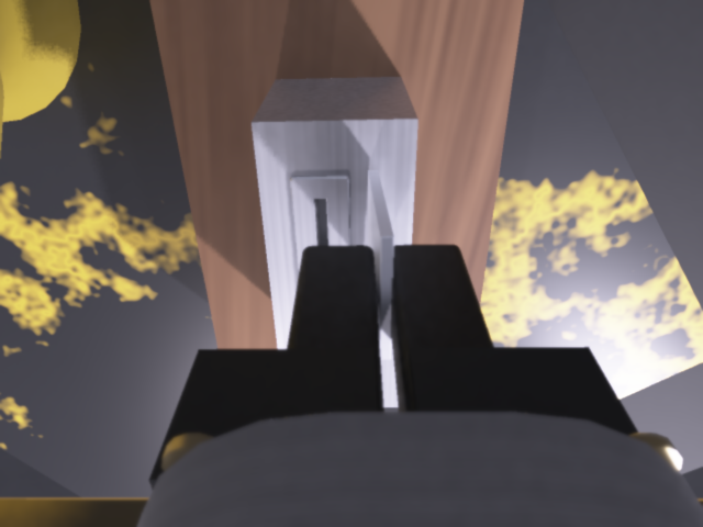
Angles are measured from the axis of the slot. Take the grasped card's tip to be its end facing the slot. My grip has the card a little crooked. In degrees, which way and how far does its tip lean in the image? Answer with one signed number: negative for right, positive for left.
2°
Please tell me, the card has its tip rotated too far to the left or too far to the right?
Too far to the left.
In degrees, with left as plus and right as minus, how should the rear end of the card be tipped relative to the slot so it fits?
+2°
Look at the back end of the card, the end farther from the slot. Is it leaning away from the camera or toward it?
Toward it
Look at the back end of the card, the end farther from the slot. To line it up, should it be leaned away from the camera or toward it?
Away
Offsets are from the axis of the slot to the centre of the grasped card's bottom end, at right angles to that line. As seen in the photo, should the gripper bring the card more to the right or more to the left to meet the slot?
It should bring it more to the left.
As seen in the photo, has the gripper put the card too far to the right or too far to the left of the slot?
It has put it too far to the right.
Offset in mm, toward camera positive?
7 mm
